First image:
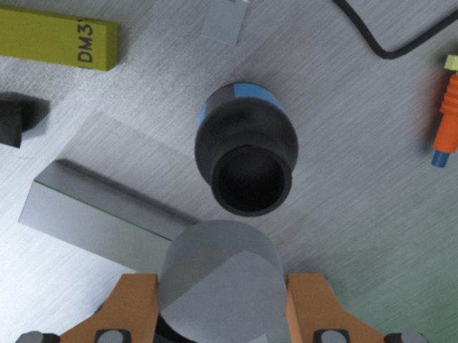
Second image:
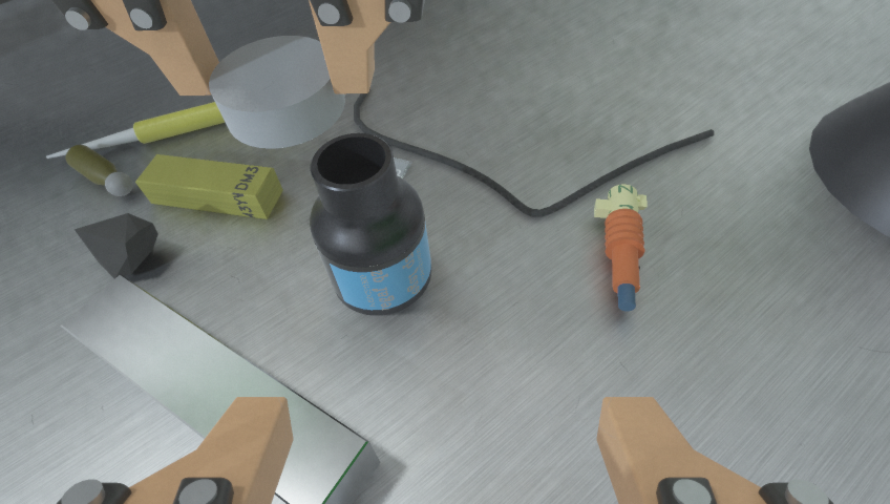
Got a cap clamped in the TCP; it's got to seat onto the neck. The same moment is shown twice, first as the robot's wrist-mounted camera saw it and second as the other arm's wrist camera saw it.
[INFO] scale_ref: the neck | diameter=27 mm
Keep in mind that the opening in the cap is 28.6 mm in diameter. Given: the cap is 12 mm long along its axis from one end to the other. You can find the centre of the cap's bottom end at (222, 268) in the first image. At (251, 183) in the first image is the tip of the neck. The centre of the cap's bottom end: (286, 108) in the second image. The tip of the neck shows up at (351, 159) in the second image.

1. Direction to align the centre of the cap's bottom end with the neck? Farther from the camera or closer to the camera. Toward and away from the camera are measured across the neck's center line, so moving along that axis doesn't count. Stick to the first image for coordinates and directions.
Closer
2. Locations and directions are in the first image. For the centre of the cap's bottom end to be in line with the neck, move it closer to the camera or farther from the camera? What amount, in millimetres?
Closer, 10.5 mm
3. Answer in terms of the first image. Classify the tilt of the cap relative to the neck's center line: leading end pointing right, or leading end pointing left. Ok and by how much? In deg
0°
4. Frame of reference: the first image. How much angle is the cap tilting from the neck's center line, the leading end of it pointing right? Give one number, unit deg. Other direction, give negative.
0
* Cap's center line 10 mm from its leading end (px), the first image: (222, 295)
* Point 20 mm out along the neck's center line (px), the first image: (256, 215)
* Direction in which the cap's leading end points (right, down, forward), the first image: [0.00, -0.43, 0.90]
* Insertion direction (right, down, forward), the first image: [0.00, -0.42, 0.91]
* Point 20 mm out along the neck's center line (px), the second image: (337, 108)
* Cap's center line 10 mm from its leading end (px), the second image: (274, 76)
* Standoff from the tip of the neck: 29.0 mm
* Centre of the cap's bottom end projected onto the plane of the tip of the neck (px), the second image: (314, 185)
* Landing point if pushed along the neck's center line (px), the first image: (222, 212)
